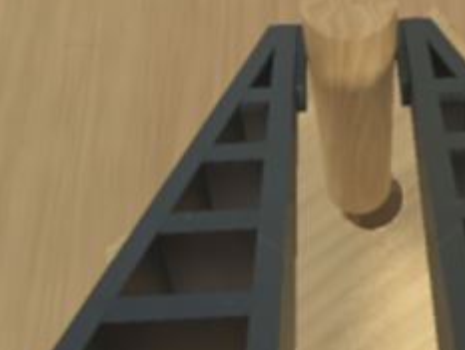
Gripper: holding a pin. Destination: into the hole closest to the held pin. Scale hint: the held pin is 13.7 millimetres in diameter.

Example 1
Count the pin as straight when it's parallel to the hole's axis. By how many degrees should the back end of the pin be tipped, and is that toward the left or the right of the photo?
15°, toward the left.
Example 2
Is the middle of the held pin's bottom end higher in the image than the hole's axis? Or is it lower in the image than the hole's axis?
lower
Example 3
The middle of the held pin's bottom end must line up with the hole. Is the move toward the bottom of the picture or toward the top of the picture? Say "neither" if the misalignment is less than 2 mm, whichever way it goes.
neither
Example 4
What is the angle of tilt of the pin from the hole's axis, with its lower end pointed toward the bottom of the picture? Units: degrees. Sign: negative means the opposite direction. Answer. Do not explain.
0
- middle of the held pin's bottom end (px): (357, 183)
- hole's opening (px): (371, 198)
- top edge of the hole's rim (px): (371, 169)
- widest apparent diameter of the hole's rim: 63 px
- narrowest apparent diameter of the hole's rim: 57 px
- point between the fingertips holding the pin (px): (350, 33)
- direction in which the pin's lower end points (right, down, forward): [0.03, 0.43, 0.90]
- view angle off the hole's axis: 25 degrees
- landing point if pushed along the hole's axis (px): (372, 202)
